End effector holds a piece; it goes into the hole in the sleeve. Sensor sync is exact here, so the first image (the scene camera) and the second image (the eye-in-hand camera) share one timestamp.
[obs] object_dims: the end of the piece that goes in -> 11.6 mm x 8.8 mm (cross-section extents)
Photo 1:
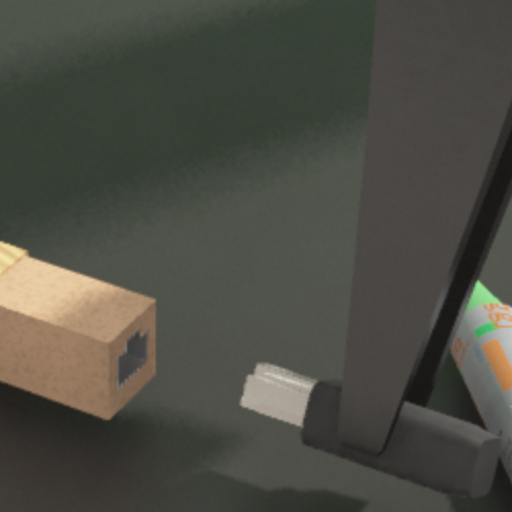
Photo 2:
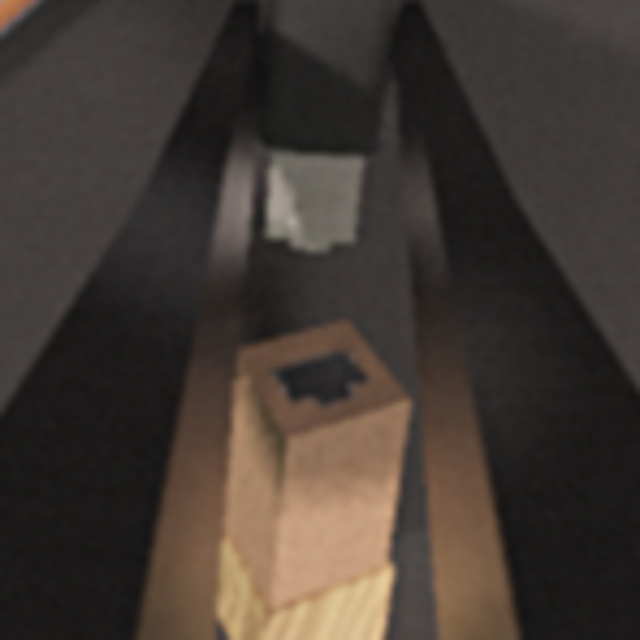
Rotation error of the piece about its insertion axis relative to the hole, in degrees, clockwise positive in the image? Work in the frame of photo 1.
+27.9

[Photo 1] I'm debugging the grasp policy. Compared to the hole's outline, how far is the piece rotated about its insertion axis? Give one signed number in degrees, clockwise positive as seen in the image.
27.9°

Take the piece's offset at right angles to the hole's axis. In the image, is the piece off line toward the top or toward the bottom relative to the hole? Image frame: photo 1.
Toward the top

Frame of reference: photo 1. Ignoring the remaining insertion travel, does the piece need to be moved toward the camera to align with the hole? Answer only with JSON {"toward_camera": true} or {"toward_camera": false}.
{"toward_camera": true}
